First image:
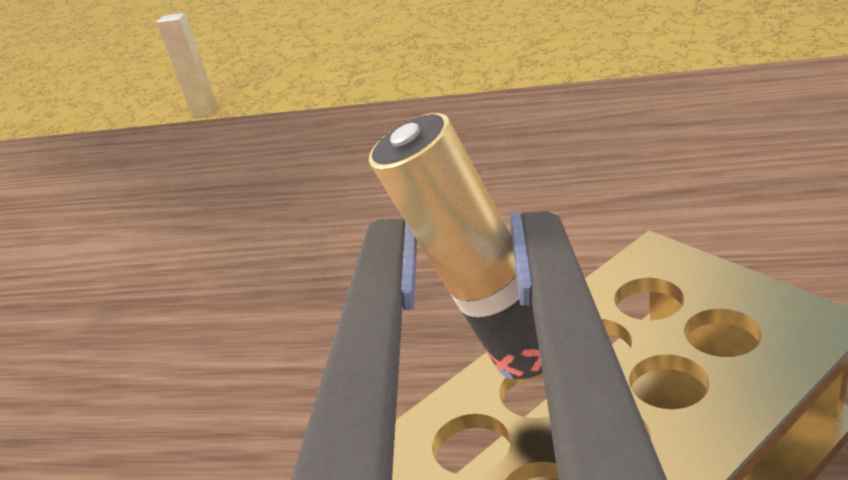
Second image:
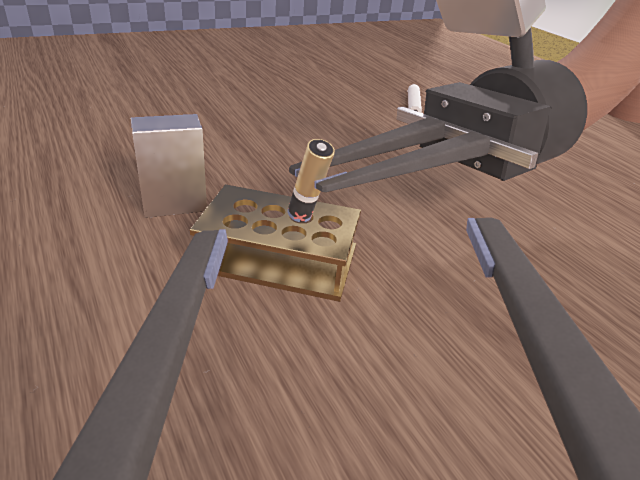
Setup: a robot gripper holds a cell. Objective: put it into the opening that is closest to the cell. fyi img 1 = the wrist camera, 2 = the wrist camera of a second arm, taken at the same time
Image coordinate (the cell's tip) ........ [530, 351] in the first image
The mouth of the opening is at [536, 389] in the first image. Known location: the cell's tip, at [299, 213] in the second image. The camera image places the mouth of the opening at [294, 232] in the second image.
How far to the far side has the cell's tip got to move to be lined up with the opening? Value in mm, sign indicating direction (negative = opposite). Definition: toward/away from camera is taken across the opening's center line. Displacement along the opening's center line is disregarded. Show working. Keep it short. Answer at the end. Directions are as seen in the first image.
The first image: tip at [530, 351], opening at [536, 389]
The second image: tip at [299, 213], opening at [294, 232]
Let g be the gap along the axis, d the offset away from the first image's camera, and s the offset to the right in the first image
s ≈ -0.1 mm
In the first image it looks 7.1 mm out along the axis: 0.71 g + 0.71 d = 7.1
In the second image it looks 11.6 mm out along the axis: 0.81 g - 0.34 d + 0.47 s = 11.6
Solving: g = 13.1 mm, d = -3.1 mm
Answer: 3.1
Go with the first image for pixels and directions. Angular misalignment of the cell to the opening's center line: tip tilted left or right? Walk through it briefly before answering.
Tip at [530, 351]
50 mm back along its center line: [407, 138]
If it were straight, that would be at [497, 111]
The difference has a component of 93.6 px left
At about 6.41 px/mm, that's 93.6 / 6.41 = 14.6 mm
Its top leans asin(14.6 / 50) = 17° that way, so its tip points right
Answer: Right
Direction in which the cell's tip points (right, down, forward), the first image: [0.46, 0.74, 0.49]
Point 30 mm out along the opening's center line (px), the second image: [296, 189]
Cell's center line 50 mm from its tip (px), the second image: [321, 147]
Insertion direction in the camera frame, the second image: [-0.08, 0.81, 0.59]
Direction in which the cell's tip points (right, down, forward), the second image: [-0.25, 0.62, 0.74]
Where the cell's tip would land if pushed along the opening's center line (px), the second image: [298, 231]
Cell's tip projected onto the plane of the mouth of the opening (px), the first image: [537, 400]
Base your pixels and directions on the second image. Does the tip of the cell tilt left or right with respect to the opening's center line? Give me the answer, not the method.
Left
